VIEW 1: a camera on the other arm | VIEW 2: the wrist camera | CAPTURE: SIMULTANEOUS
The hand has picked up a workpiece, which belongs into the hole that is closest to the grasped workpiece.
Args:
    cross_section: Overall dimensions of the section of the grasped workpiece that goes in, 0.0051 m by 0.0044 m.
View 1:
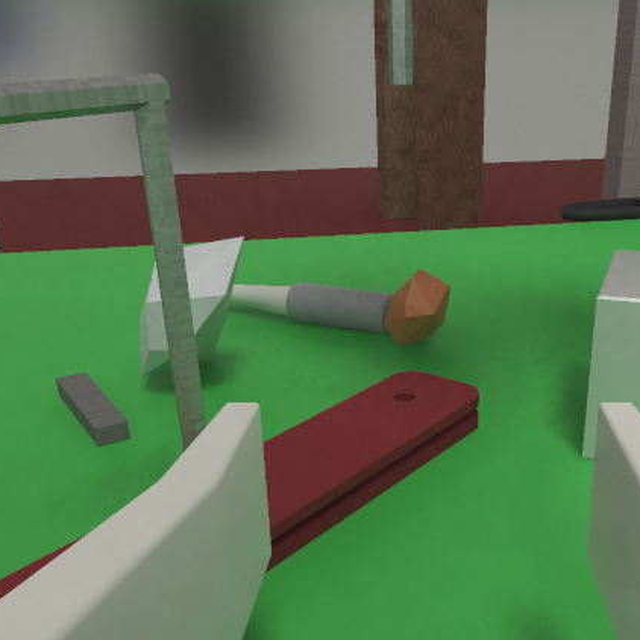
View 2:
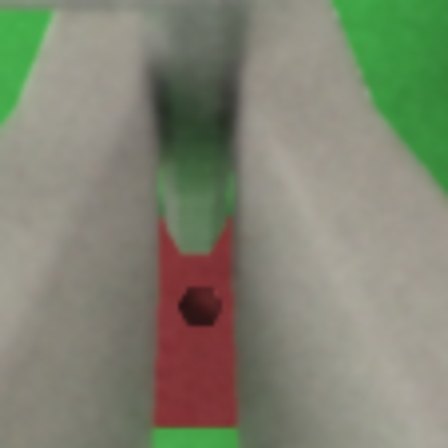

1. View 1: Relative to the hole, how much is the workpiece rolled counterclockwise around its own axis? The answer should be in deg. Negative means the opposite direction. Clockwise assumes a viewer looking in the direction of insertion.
0
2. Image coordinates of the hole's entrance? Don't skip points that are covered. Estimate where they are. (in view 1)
(404,397)
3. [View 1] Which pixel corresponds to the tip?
(400,85)
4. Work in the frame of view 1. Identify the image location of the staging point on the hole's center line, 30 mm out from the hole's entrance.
(402,280)
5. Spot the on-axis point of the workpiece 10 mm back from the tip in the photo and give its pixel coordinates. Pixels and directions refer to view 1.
(399,33)
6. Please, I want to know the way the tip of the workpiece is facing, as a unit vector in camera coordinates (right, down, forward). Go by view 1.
[0.00, 0.89, 0.45]
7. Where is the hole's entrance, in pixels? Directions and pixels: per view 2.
(200,306)
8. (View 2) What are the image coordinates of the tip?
(195,227)
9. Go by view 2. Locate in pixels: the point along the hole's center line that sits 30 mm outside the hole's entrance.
(201,278)
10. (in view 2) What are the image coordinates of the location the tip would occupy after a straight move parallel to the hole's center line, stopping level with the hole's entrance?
(195,311)
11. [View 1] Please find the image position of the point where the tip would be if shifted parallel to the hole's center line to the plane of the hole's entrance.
(404,398)
